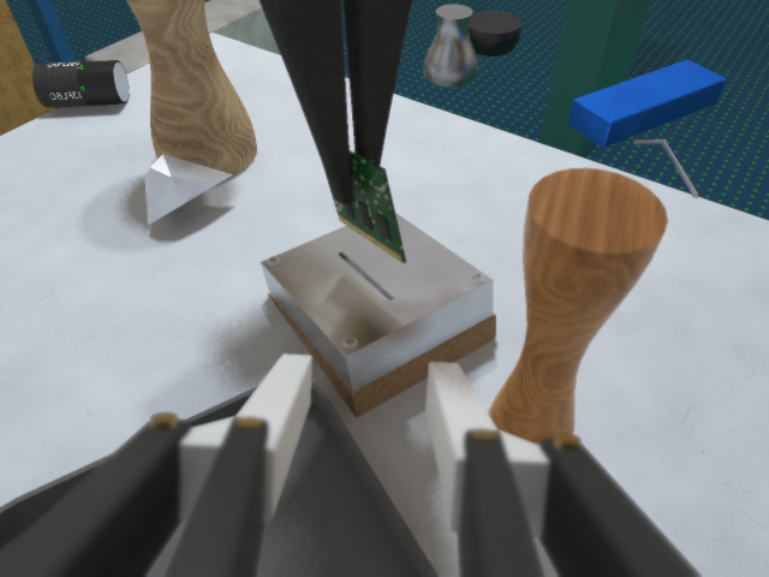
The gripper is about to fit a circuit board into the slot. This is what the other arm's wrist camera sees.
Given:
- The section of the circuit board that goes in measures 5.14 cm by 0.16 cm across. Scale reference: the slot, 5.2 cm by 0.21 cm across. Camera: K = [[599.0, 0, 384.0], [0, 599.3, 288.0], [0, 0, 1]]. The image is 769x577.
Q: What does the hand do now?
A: Swing the circuit board's rear end 5° right and 3° away from the camera, pivoting on its leading end. Roll it 4° clockwise, as seen from its rear end. Shift the circuit board 6 mm left and 12 mm away from the camera. Then slide it straight in.

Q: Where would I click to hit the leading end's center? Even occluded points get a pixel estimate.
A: (371, 240)

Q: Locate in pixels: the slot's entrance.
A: (364, 274)

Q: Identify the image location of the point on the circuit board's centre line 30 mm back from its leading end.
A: (356, 185)

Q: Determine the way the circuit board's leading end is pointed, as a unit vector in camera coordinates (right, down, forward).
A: [0.20, 0.73, 0.65]

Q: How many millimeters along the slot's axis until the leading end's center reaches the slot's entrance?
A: 27 mm

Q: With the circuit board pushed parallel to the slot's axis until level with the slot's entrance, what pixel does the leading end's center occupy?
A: (378, 286)

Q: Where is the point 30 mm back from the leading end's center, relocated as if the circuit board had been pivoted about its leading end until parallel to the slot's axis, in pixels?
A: (362, 182)
